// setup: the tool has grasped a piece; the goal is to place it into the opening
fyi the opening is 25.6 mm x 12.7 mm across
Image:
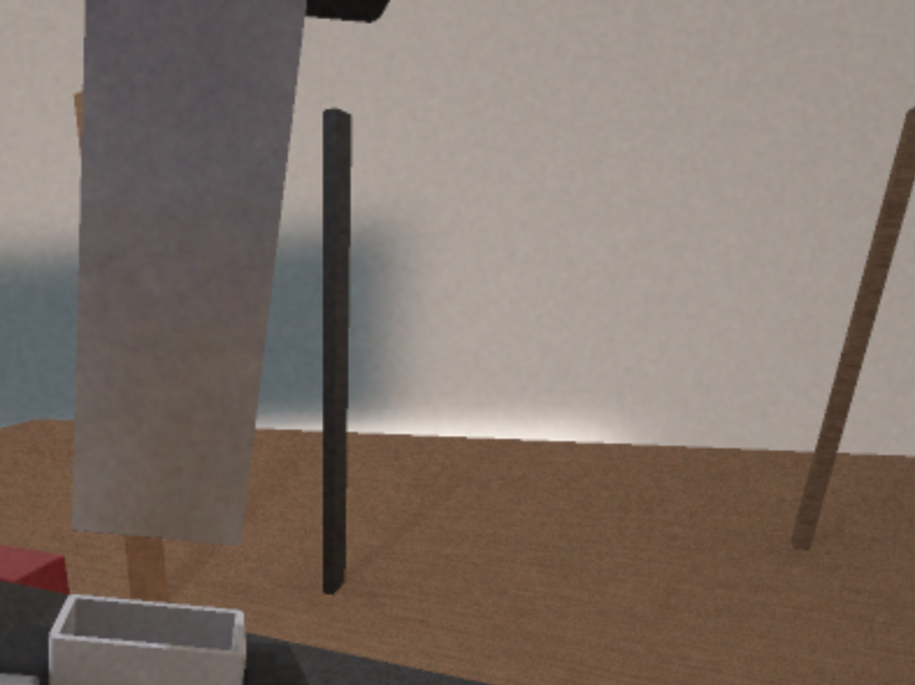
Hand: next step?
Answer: It's lined up and straight, so slide it straight in.
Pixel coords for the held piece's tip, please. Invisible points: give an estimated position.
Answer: (159, 526)
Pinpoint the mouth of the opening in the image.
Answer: (152, 623)
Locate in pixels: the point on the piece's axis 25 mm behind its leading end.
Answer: (172, 343)
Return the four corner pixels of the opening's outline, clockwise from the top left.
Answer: (75, 597), (235, 613), (237, 651), (58, 634)
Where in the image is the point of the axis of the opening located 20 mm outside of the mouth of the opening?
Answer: (161, 495)
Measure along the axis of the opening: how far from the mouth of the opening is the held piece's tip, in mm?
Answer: 15.3 mm
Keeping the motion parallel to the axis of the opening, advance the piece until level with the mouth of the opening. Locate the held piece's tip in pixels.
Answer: (152, 623)
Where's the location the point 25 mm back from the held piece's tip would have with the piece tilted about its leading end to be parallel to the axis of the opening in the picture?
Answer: (172, 343)
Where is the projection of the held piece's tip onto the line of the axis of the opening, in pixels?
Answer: (159, 526)
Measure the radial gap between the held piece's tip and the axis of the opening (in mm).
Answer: 0.0 mm
